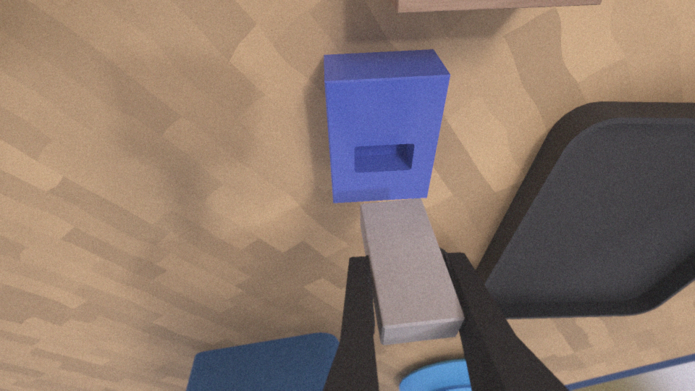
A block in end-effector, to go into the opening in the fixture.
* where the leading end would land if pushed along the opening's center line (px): [382, 177]

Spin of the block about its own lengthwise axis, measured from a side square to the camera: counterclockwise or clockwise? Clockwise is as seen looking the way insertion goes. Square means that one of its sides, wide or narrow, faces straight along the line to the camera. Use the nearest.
clockwise
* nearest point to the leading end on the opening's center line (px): [391, 192]
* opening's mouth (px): [383, 158]
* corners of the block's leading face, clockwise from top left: [361, 203], [419, 198], [416, 217], [361, 223]

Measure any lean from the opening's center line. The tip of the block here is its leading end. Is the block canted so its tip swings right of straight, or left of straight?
Left

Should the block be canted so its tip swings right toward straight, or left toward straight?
Right
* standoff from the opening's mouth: 17.3 mm

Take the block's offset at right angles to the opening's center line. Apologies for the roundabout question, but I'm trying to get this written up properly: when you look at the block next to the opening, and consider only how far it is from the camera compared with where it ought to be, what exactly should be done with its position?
Move it closer to the camera

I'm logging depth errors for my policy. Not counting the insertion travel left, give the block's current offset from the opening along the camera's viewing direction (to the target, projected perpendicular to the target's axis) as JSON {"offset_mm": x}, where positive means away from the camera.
{"offset_mm": 8.4}
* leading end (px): [389, 211]

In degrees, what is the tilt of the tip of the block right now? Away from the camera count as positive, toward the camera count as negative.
-2°
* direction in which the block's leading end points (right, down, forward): [-0.10, -0.70, 0.71]
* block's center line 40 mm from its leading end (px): [421, 329]

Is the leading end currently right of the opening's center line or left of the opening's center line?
left

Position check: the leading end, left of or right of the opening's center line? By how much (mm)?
left, 1.8 mm
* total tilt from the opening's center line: 3 deg
